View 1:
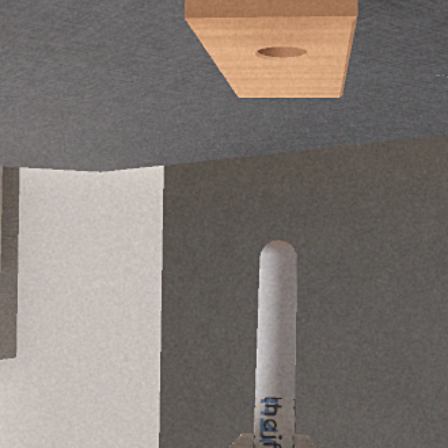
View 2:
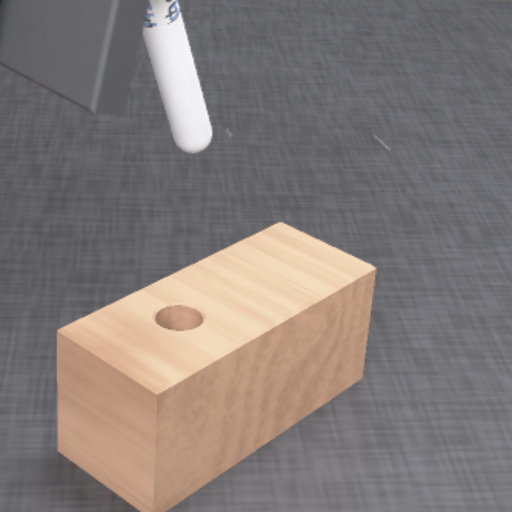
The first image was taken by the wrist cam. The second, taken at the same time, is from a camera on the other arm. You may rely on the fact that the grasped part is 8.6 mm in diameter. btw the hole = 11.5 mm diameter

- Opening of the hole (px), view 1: [282, 53]
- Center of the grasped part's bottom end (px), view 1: [278, 241]
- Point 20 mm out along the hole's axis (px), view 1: [280, 140]
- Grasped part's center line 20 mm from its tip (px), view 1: [276, 326]
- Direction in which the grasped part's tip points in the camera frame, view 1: [0.03, -0.94, 0.35]
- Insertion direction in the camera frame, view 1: [0.02, -1.00, 0.00]
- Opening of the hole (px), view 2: [179, 316]
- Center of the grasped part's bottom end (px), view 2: [196, 147]
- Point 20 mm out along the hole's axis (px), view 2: [182, 243]
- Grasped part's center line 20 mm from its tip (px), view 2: [176, 76]
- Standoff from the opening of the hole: 43.6 mm
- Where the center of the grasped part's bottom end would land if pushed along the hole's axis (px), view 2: [188, 311]
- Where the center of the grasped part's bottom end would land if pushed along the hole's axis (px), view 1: [281, 57]

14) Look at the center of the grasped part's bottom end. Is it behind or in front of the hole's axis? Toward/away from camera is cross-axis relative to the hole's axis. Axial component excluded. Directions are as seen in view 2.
Behind

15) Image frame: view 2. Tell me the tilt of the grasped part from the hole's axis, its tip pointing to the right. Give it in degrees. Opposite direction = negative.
15

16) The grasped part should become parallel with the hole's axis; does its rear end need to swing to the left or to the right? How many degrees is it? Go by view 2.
15° right

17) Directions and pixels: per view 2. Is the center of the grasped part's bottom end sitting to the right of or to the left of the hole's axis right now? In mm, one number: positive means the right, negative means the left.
2.2

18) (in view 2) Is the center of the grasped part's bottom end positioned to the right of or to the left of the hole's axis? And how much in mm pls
2.2 mm right

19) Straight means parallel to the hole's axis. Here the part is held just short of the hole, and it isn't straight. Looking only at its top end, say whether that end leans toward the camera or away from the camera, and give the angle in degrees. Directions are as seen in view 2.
Toward the camera, 14°

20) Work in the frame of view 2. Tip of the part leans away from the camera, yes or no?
Yes
